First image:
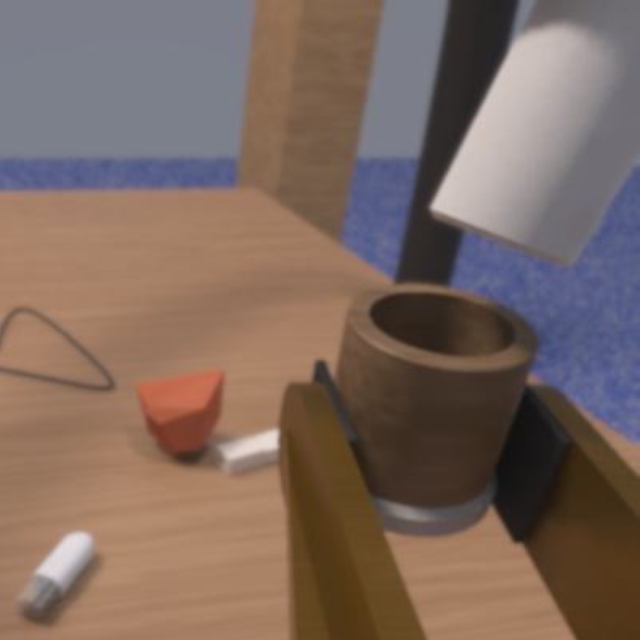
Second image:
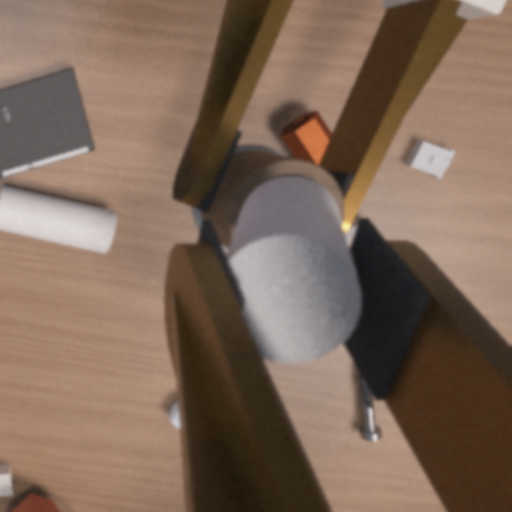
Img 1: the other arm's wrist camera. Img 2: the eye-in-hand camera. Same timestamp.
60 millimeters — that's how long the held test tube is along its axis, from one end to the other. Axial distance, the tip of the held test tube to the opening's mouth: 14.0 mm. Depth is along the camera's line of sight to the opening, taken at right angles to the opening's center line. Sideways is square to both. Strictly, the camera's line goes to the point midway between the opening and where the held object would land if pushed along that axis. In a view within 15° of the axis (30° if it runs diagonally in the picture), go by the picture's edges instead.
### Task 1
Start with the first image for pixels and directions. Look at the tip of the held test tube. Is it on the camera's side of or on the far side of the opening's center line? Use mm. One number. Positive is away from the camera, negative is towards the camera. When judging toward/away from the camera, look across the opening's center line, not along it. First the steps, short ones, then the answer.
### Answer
The first image: tip at (496, 241), opening at (440, 321)
The second image: tip at (288, 221), opening at (287, 217)
Let g be the gap along the axis, d the offset away from the first image's camera, and s the offset to the right in the first image
s ≈ 4.7 mm
In the first image it looks 13.8 mm out along the axis: 0.91 g + 0.42 d - 0.01 s = 13.8
In the second image it looks 0.6 mm across the axis (down is positive): 0.92 d - 0.4 s = 0.6
Solving: g = 14.0 mm, d = 2.7 mm
Answer: 2.7
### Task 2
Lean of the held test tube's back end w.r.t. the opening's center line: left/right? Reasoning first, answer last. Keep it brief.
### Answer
Tip at (496, 241)
30 mm back along its center line: (607, 40)
If it were straight, that would be at (562, 27)
The difference has a component of 51.9 px right
At about 8.2 px/mm, that's 51.9 / 8.2 = 6.3 mm
Its back end leans asin(6.3 / 30) = 12° that way, so its tip points left
Answer: right
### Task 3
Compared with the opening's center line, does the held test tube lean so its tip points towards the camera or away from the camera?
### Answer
towards
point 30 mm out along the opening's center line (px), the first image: (492, 136)
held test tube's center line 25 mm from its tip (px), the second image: (287, 247)
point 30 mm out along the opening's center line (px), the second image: (339, 242)
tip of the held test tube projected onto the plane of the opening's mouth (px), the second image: (267, 211)
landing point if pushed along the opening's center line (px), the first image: (472, 321)
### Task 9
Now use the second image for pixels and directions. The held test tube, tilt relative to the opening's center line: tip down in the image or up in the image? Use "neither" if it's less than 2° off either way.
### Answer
up
